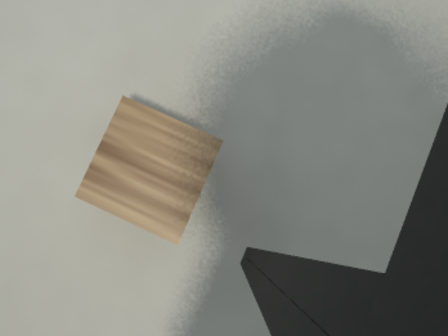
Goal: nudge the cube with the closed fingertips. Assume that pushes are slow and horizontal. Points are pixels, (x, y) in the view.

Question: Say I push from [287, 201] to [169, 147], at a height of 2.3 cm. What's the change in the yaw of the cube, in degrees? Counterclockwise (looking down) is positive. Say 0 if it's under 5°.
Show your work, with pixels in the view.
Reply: In the view, it goes mostly left.
The center of mass is at [151, 170].
The push's line passes above the center of mass.
Pushing left, above the center of mass, turns it counterclockwise.
Answer: 24
